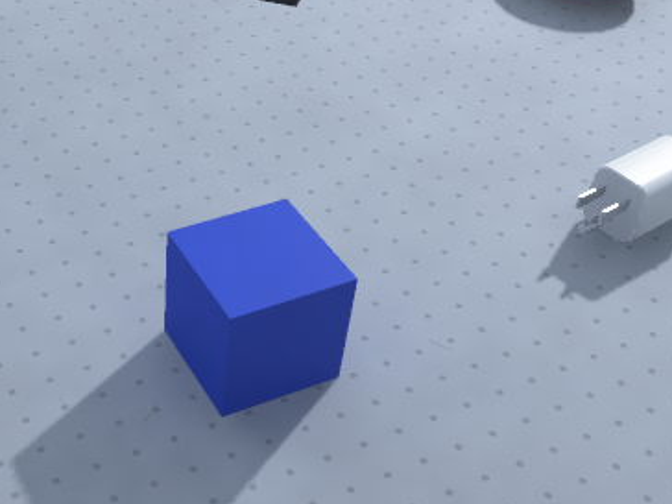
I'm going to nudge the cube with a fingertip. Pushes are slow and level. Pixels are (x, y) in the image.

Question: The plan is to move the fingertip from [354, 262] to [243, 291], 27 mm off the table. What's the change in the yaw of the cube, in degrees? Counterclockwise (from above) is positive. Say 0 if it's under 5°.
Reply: 29
